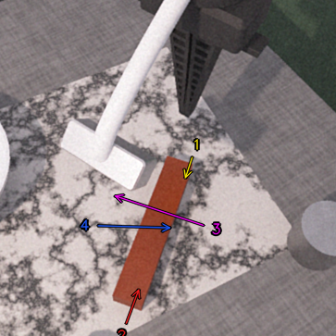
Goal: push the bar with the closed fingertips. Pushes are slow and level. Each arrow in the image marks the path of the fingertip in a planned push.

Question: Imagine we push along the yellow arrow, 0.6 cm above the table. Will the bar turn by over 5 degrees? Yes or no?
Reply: No
